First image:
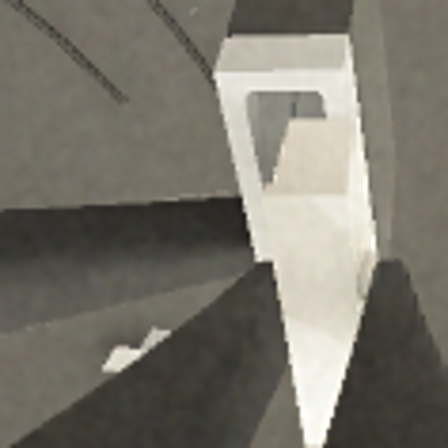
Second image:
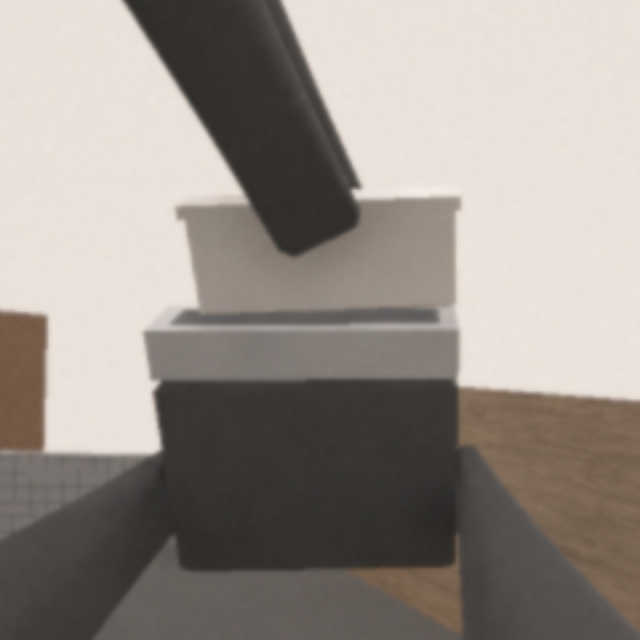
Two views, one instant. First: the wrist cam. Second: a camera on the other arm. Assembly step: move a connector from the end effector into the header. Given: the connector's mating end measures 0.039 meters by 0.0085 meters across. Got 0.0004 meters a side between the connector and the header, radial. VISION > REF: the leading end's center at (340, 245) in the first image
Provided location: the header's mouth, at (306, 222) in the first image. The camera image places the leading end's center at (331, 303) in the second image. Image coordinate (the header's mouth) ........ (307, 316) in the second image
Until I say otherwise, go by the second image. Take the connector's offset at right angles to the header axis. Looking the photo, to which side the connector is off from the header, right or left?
Right

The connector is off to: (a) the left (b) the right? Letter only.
b

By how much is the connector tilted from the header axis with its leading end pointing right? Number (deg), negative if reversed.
2

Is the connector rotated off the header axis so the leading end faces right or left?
Right

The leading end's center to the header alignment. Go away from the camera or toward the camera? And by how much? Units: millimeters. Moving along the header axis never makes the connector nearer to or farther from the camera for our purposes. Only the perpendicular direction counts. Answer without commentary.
Toward, 3.7 mm

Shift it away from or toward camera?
Toward

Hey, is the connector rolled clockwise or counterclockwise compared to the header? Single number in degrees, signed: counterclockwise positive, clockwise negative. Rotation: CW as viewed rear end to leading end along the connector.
-1

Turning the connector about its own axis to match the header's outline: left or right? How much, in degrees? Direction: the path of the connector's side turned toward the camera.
Right, 1°
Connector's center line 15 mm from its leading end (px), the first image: (325, 327)
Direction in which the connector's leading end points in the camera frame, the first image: [0.02, -0.66, 0.75]
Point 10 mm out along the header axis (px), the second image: (303, 249)
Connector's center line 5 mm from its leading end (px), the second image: (328, 271)
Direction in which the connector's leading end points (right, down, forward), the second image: [0.03, 0.89, 0.45]
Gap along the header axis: 1.0 mm
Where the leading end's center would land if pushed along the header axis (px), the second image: (331, 309)
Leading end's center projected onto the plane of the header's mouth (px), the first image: (340, 240)

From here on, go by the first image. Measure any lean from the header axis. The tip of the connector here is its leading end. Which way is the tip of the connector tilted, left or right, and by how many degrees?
Right, 2 degrees

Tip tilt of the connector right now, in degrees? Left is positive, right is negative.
-2°

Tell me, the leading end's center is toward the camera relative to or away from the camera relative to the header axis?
Away

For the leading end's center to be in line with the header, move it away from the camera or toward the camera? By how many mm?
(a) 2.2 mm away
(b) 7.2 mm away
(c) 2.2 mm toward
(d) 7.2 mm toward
c
